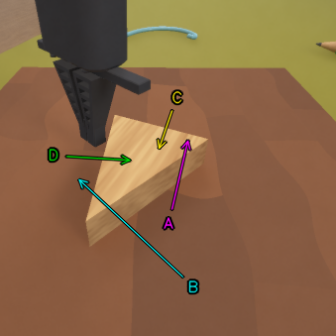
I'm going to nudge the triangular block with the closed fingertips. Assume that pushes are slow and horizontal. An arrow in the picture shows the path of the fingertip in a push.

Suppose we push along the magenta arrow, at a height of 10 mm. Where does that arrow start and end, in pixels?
From (171, 209) to (187, 141)

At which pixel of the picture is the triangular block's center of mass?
(139, 162)

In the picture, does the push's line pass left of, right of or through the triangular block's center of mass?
Right of it

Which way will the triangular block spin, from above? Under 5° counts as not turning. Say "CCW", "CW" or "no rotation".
CCW
